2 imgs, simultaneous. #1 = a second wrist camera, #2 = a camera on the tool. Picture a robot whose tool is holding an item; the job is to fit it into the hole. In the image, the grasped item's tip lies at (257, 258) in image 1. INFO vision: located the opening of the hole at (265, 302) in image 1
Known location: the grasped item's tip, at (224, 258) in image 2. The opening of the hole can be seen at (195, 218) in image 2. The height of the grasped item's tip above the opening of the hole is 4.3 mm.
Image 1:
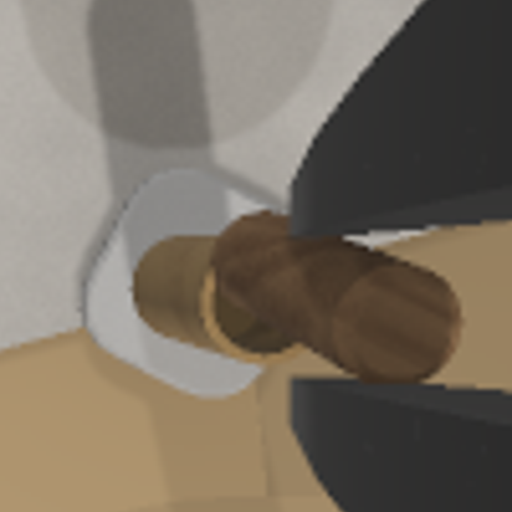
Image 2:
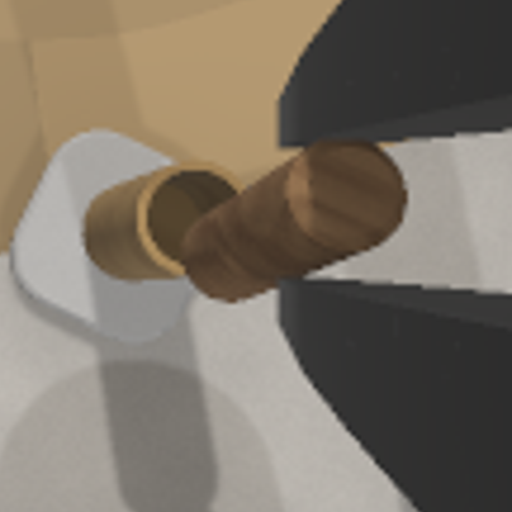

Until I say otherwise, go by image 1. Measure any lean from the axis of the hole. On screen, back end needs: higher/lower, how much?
Higher, 7°
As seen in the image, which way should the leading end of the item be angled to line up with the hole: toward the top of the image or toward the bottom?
bottom
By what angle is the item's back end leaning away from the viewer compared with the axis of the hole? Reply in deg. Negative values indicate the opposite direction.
+1
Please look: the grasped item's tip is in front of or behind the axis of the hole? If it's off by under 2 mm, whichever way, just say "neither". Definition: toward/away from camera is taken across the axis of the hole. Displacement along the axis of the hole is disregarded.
In front
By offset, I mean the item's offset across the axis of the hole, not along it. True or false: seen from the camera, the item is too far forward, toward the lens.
True
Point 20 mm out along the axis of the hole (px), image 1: (321, 312)
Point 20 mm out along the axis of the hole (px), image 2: (240, 208)
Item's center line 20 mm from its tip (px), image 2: (272, 232)
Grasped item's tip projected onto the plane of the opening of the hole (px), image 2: (215, 259)
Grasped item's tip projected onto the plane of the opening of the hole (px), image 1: (246, 257)
